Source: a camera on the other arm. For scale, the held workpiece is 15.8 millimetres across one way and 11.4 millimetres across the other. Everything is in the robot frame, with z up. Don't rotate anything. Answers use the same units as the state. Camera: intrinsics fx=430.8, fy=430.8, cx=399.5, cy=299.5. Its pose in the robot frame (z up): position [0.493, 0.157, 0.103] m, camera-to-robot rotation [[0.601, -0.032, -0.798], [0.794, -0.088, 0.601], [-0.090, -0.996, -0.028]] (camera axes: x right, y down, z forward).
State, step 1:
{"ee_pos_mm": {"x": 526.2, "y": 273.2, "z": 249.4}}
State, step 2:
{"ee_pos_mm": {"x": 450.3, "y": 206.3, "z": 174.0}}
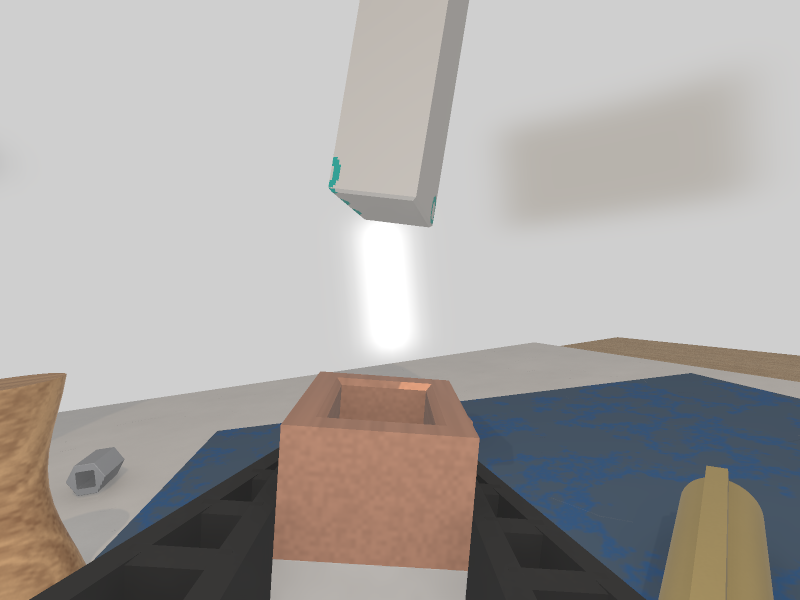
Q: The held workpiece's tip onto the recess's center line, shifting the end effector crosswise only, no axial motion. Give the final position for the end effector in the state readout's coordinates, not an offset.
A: {"x": 447.7, "y": 210.2, "z": 173.9}
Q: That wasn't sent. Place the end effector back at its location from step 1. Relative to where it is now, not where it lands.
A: {"x": 75.9, "y": 66.9, "z": 75.4}
